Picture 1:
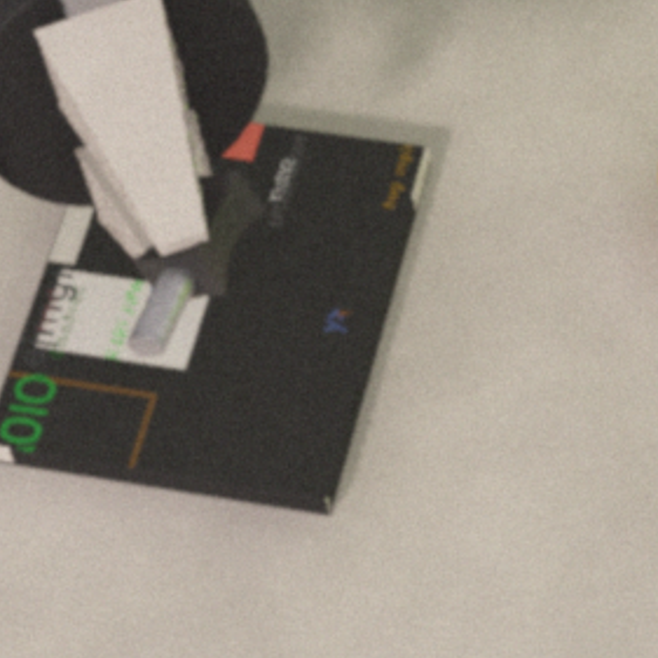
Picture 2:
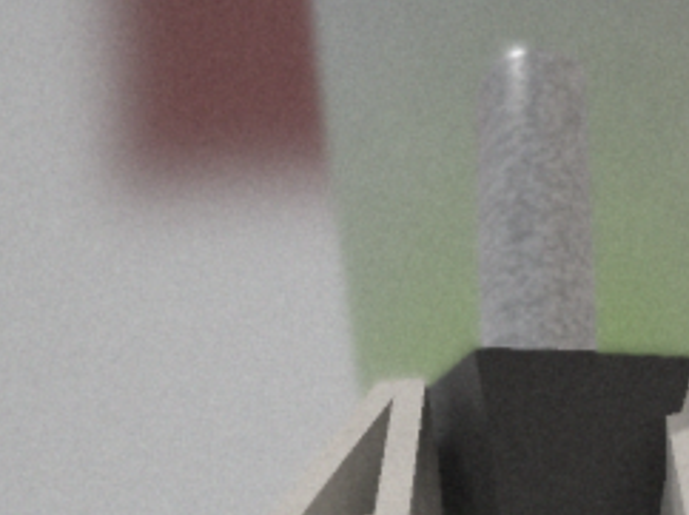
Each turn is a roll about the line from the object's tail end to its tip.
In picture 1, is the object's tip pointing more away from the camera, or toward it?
toward
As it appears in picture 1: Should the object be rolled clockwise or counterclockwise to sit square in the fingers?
clockwise
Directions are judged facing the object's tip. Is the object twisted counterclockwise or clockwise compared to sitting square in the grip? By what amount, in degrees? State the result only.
counterclockwise, 18 deg
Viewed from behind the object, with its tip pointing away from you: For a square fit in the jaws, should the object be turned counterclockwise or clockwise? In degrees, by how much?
counterclockwise, 18 deg
